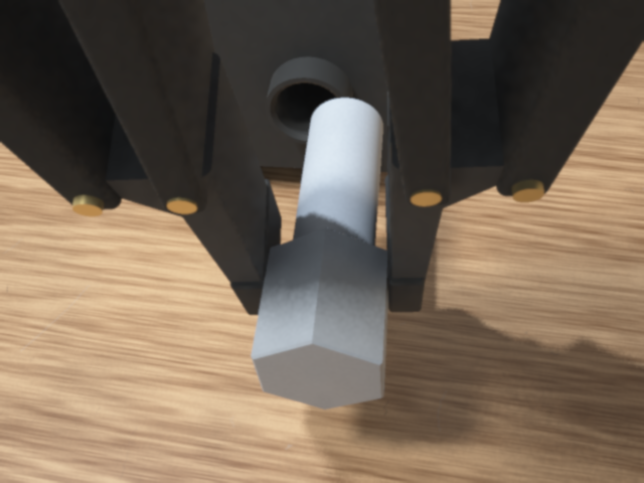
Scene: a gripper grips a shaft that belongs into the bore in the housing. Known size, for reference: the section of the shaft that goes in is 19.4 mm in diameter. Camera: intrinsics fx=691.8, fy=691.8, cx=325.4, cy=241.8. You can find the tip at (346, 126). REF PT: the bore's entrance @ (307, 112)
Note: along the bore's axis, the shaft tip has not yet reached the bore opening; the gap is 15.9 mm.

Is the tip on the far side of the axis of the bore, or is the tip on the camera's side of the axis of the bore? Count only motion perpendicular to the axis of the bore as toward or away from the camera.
camera's side
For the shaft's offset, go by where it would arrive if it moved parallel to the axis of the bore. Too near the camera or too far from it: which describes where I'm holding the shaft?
Too near the camera.
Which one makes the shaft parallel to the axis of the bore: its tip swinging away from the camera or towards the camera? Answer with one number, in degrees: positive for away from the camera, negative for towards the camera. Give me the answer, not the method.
+1
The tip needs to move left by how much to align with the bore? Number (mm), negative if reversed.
+11.4
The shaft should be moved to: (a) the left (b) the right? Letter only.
a
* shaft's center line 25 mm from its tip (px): (339, 195)
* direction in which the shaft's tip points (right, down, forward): [0.09, -0.79, 0.61]
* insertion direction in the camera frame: [0.10, -0.77, 0.63]
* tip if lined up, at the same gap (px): (300, 149)
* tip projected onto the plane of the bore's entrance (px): (351, 88)
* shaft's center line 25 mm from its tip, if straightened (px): (338, 194)
